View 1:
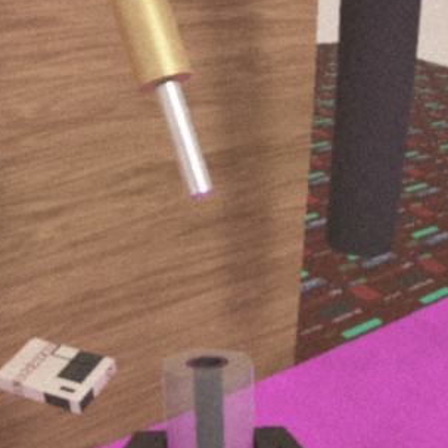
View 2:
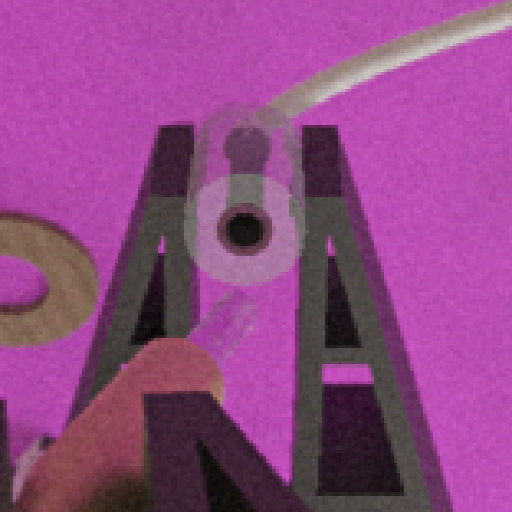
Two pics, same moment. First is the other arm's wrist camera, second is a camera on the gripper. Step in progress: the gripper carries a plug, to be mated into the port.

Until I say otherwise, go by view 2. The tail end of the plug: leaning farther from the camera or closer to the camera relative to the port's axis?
closer

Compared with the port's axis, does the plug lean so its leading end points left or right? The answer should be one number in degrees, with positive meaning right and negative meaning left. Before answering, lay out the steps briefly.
Leading end at (239, 308)
30 mm back along its center line: (126, 444)
If it were straight, that would be at (230, 488)
The difference has a component of 106.7 px left
At about 12.95 px/mm, that's 106.7 / 12.95 = 8.2 mm
Its tail end leans asin(8.2 / 30) = 16° that way, so its leading end points right
So: 16

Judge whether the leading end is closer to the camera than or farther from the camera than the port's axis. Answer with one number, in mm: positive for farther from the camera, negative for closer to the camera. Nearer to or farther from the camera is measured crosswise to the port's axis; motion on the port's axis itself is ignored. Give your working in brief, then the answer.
View 2: leading end at (239, 308), port at (244, 230)
View 1: leading end at (201, 196), port at (207, 362)
Let g be the gap along the axis, d the offset away from view 2's camera, and s the offset to the right in view 2
s ≈ -0.1 mm
In view 2 it looks 7.5 mm out along the axis: 0.42 g + 0.91 d = 7.5
In view 1 it looks 24.1 mm out along the axis: 0.95 g - 0.31 d - 0.01 s = 24.1
Solving: g = 24.4 mm, d = -3.0 mm
So: -3.0
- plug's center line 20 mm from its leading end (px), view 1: (161, 70)
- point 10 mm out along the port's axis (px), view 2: (243, 269)
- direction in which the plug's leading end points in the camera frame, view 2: [0.39, -0.22, 0.90]
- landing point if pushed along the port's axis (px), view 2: (244, 206)
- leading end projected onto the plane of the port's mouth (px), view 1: (206, 356)

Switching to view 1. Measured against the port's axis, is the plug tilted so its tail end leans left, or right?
left

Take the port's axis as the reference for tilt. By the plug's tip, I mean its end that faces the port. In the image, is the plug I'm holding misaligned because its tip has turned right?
Yes
